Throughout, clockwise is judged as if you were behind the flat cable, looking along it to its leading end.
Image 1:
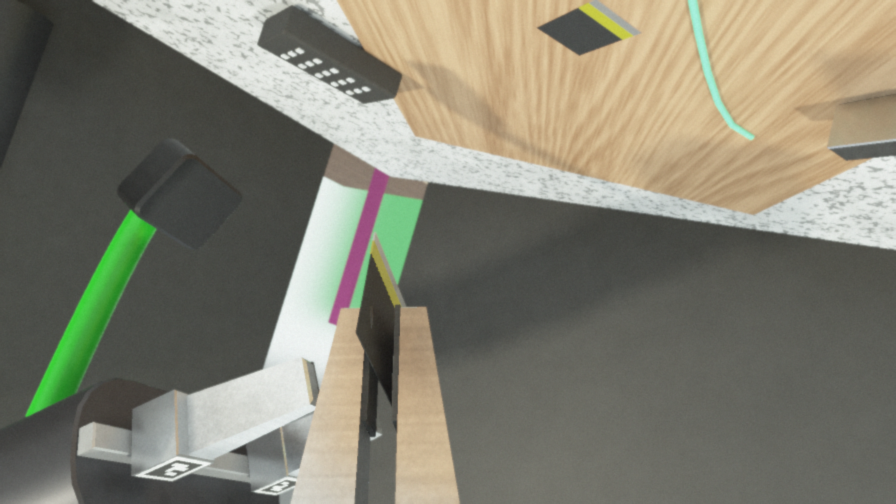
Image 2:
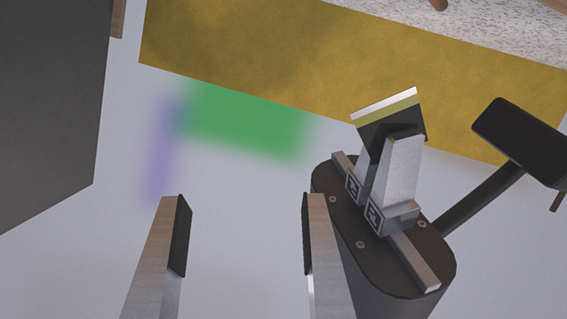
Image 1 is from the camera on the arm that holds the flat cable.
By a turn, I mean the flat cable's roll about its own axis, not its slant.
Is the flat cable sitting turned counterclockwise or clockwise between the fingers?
Counterclockwise
